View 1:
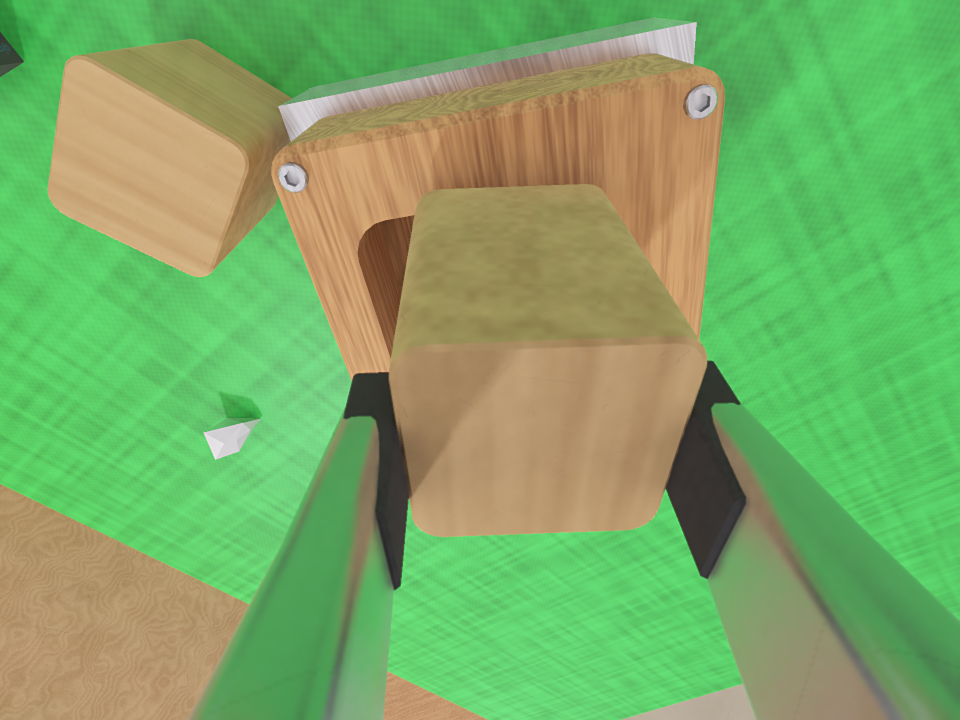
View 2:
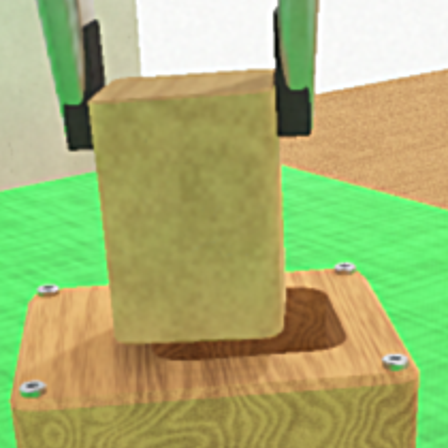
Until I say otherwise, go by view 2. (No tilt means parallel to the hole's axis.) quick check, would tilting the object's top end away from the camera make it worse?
yes

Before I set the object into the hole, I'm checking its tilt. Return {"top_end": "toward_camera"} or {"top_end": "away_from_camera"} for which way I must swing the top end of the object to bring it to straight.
{"top_end": "toward_camera"}

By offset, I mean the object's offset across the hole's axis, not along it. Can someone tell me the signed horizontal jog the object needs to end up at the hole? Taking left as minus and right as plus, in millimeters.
+9 mm

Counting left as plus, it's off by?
9 mm

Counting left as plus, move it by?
-9 mm

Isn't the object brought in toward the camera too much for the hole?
Yes

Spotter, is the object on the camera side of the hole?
Yes
